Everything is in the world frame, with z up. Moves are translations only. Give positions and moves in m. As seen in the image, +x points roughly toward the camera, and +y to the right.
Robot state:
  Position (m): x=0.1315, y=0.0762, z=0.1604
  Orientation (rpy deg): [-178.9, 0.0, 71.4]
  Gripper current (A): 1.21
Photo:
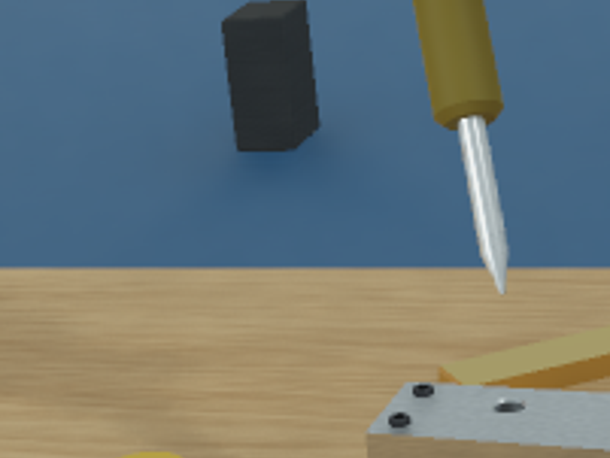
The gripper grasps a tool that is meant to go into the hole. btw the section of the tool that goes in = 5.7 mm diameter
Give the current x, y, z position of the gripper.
x=0.1315, y=0.0762, z=0.1604
